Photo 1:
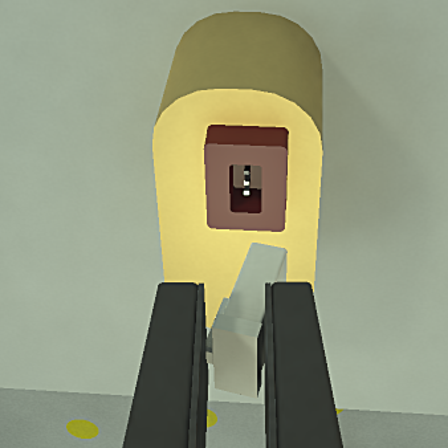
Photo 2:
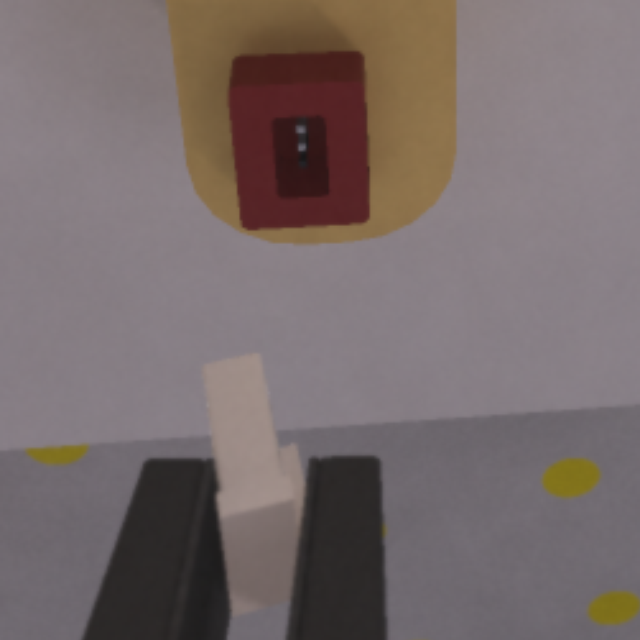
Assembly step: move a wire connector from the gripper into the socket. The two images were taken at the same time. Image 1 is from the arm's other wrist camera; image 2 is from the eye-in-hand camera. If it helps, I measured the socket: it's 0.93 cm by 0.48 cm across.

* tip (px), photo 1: (269, 269)
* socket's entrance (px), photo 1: (245, 189)
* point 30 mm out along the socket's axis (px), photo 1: (227, 351)
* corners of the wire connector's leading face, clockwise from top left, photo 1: (251, 239), (288, 247), (286, 298), (251, 291)
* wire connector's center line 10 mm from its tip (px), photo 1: (246, 331)
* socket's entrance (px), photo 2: (301, 157)
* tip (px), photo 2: (235, 396)
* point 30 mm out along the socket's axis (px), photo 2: (284, 427)
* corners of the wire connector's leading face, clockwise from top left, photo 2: (201, 361), (260, 348), (268, 429), (211, 443)
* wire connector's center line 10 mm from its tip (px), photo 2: (253, 502)
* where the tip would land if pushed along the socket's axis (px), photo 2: (255, 209)
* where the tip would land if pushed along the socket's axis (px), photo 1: (277, 160)
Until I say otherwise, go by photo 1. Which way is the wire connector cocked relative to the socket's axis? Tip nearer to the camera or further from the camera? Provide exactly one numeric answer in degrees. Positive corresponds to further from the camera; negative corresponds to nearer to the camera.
-1
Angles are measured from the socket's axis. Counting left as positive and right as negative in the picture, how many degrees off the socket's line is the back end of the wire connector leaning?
12°
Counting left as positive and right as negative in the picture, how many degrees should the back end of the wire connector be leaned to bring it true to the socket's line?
-12°
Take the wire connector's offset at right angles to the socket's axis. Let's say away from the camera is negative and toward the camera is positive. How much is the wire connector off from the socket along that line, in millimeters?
+6.1 mm
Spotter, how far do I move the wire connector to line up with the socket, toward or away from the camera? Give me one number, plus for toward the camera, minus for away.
-6.1 mm
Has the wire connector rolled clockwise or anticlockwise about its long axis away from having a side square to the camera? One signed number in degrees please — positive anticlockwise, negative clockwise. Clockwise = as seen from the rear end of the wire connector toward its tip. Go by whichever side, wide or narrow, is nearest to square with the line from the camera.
13
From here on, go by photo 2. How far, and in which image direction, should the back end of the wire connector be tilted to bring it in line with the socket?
12° to the left
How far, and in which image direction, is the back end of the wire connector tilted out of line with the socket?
12° to the right
